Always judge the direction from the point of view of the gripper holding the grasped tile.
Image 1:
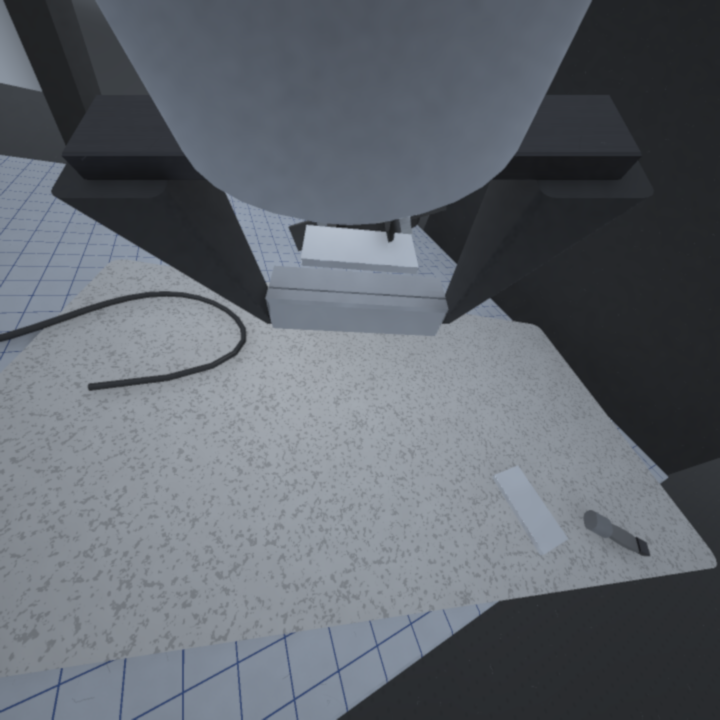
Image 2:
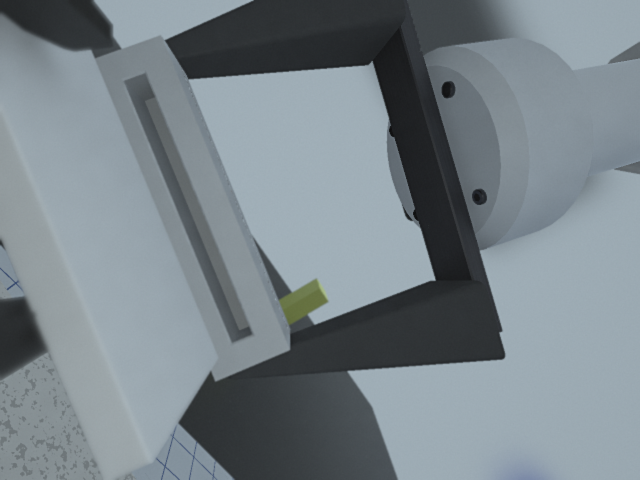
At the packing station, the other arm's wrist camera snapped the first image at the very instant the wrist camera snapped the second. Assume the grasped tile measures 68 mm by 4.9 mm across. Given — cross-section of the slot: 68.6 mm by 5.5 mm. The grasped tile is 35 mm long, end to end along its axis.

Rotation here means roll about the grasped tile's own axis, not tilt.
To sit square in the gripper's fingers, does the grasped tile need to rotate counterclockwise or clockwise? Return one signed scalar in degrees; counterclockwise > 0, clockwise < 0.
-22

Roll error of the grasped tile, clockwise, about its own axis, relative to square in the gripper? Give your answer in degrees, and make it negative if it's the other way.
-22
